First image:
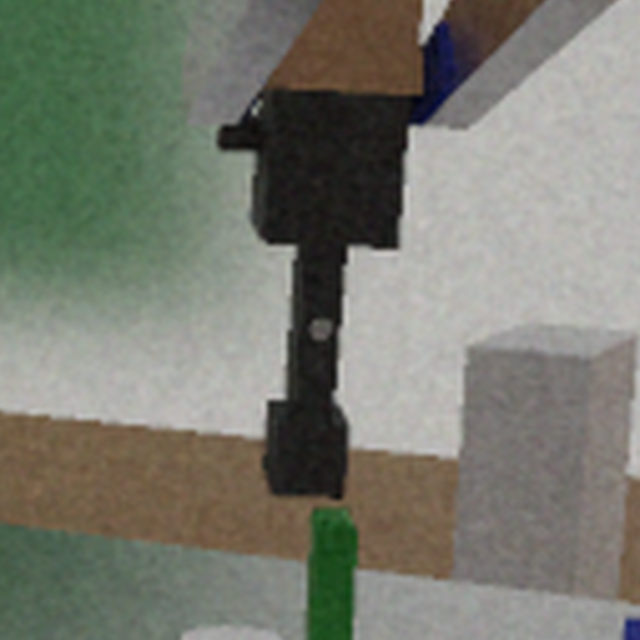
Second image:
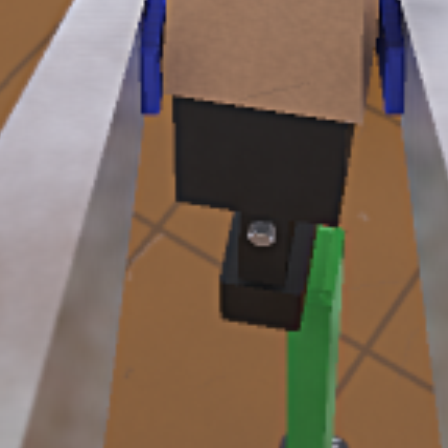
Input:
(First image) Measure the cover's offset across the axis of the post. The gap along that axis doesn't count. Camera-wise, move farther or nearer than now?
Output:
Farther
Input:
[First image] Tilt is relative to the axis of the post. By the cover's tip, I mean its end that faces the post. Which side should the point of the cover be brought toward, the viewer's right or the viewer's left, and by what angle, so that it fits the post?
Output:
The viewer's right, 2°
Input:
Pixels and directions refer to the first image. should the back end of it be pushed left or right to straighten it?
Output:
left
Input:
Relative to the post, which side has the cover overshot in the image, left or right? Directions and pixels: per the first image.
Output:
Left
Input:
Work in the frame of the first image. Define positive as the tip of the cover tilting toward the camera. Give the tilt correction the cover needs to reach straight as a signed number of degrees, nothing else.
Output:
2
